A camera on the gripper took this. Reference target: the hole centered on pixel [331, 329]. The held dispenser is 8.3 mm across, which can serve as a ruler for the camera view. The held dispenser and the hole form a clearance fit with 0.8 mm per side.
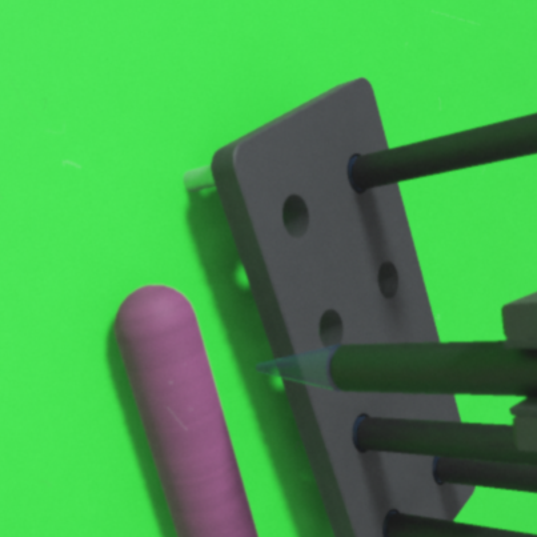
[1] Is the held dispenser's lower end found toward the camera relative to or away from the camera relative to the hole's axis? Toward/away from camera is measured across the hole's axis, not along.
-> Toward
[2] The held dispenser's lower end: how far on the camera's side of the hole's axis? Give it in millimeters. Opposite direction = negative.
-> +40.2
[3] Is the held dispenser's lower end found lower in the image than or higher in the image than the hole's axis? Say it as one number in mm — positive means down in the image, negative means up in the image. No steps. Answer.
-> +7.8
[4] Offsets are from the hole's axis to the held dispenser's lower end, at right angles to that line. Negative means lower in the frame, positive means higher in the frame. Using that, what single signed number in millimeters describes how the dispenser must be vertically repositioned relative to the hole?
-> +7.8 mm
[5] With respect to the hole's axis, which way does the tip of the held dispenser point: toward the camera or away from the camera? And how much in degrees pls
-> Away, 1 degree
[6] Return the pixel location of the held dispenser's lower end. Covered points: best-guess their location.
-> [258, 367]
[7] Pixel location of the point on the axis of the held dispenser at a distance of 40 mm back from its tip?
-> [465, 368]
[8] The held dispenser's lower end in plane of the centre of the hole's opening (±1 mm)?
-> No
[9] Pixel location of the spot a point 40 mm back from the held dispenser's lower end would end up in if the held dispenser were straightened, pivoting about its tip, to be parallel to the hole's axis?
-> [467, 367]
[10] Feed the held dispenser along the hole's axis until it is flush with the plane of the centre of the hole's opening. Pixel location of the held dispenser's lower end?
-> [218, 367]
